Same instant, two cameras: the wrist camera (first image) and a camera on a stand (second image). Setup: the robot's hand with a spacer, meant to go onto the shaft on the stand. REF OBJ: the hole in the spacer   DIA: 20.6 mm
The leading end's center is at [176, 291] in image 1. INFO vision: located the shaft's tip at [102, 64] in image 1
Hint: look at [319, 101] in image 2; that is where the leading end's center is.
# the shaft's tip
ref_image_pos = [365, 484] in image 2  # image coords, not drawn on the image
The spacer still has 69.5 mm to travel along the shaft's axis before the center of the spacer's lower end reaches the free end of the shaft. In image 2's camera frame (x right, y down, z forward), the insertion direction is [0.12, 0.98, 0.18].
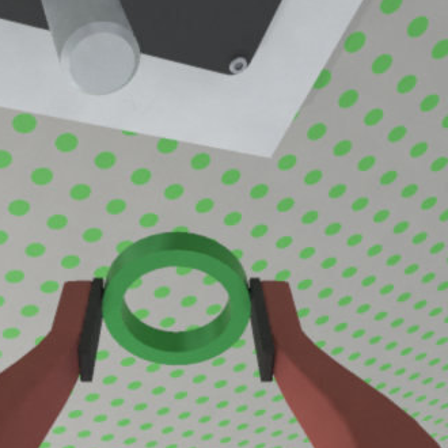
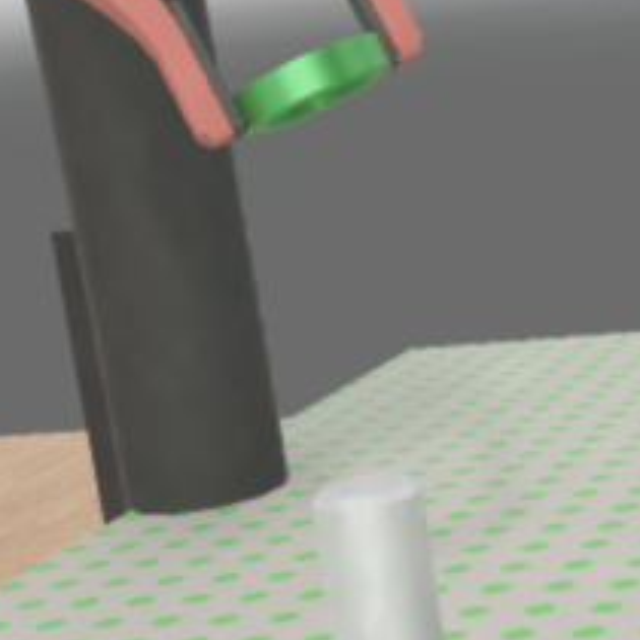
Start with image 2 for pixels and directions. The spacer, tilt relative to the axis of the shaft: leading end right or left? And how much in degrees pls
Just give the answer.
17° right
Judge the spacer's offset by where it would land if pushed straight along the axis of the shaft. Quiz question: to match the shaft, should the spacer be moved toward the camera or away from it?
Away from it
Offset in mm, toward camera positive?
7 mm
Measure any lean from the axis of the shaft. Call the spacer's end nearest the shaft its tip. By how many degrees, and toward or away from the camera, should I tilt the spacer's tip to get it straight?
8 degrees, away from the camera.
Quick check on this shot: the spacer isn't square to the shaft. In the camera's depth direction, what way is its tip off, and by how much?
Toward the camera, 8°
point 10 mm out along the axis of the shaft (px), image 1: [110, 86]
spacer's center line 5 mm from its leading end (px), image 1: [176, 307]
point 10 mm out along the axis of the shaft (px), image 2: [357, 431]
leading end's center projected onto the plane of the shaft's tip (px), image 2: [379, 492]
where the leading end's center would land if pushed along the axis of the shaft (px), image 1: [106, 90]
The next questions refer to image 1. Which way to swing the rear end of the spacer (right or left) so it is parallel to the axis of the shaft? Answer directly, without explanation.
right
